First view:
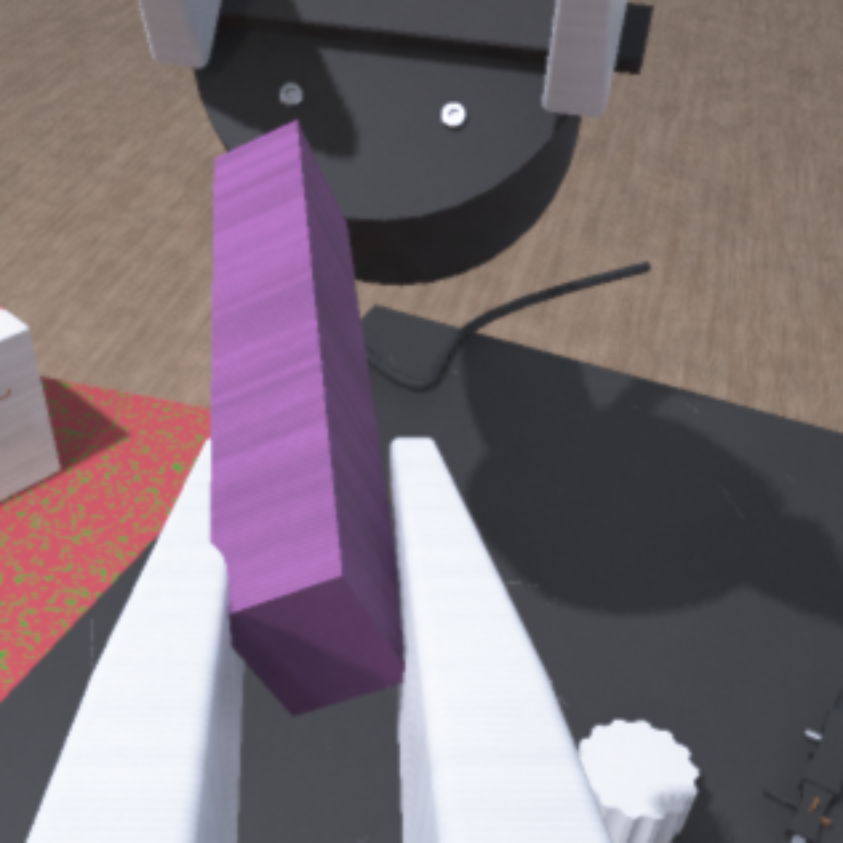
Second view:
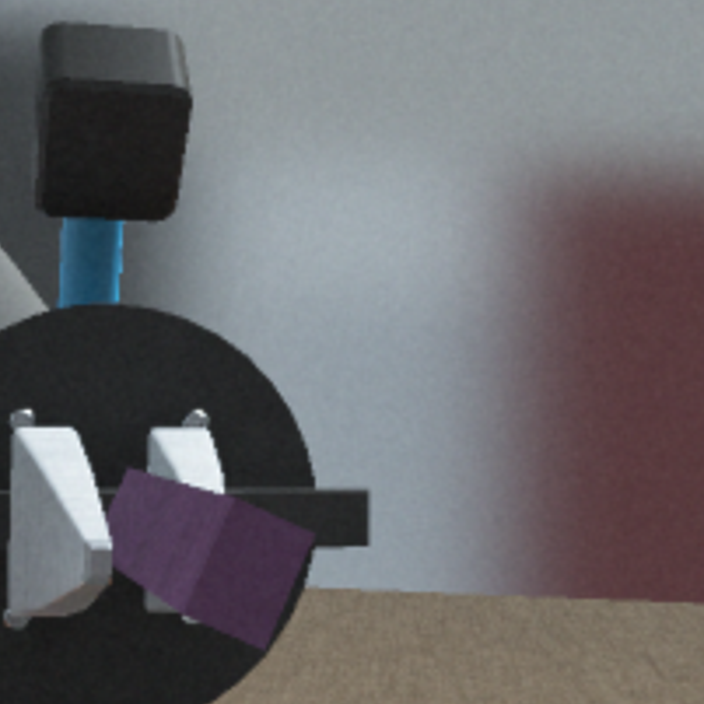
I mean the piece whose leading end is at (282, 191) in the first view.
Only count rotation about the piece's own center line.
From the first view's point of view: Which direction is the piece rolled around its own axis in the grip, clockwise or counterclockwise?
counterclockwise
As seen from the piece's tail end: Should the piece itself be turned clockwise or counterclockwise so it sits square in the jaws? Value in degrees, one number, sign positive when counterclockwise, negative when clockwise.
-24.3
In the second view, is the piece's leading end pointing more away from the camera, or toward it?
toward
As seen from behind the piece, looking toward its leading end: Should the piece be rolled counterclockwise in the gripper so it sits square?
no
